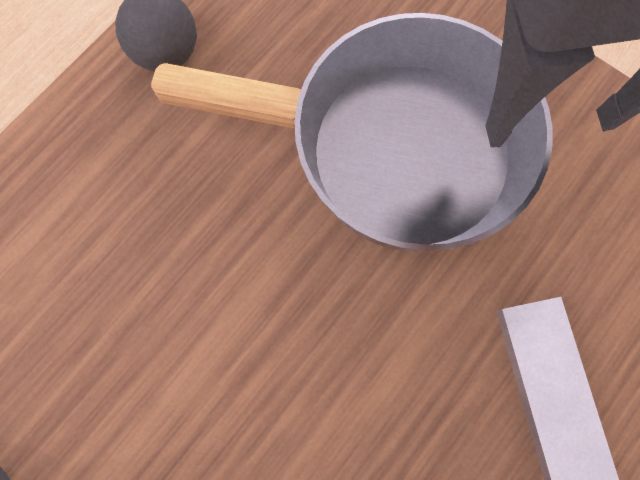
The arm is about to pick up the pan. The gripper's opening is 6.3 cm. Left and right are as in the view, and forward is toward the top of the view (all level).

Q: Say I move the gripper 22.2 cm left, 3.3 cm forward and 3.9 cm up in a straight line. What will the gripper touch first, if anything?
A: Nothing
